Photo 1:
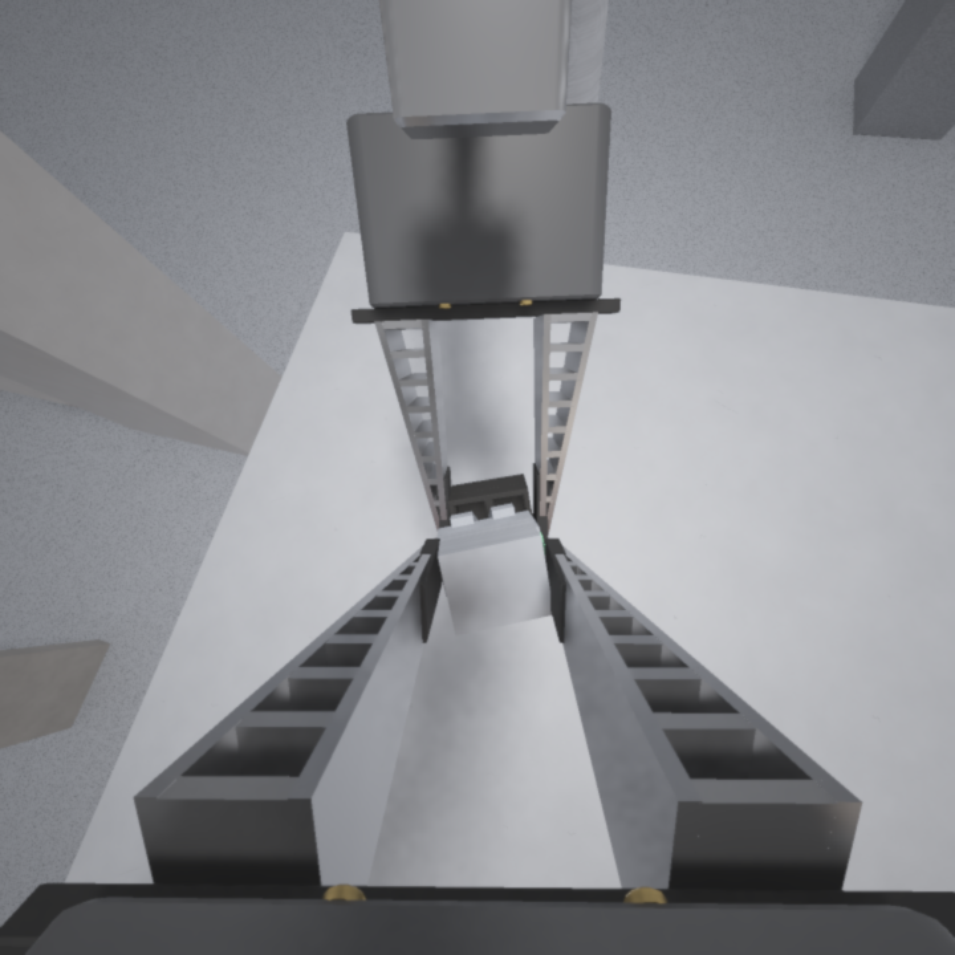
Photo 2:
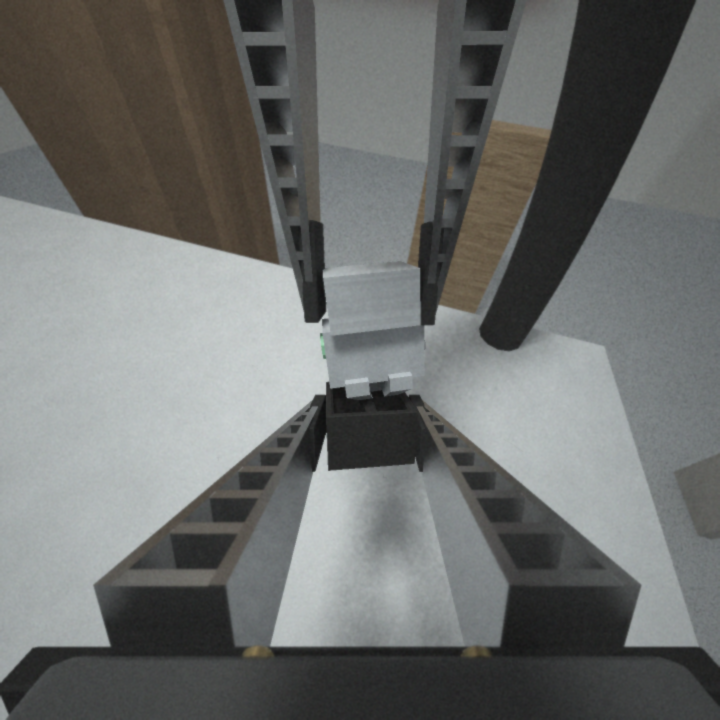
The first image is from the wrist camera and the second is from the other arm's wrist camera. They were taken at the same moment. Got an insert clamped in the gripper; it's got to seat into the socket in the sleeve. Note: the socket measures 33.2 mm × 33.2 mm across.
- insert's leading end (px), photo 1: (486, 535)
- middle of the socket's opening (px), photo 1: (494, 532)
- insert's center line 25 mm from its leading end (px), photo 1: (490, 553)
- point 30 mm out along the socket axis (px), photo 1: (495, 561)
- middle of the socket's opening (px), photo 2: (366, 394)
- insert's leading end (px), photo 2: (375, 388)
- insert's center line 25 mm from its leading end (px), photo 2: (371, 339)
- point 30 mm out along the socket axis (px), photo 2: (367, 335)
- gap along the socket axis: 3.9 mm
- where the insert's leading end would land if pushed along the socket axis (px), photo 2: (375, 395)
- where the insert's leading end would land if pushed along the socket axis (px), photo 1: (486, 531)
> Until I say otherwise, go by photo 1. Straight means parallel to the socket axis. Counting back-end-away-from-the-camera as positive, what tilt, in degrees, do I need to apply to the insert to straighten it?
6 degrees
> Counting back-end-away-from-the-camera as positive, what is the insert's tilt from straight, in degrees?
-6 degrees
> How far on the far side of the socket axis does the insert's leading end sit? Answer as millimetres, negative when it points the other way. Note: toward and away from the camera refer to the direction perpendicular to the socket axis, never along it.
-0.4
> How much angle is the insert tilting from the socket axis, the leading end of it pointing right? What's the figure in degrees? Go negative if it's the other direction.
-5
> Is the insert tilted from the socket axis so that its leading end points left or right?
left
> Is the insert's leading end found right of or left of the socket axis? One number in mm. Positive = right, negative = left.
-4.1
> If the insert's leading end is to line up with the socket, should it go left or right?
right
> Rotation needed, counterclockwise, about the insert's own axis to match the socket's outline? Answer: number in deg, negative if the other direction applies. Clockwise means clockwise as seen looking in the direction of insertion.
-1
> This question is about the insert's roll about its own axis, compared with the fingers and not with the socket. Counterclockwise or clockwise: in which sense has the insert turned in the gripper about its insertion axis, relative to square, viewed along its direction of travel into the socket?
Counterclockwise
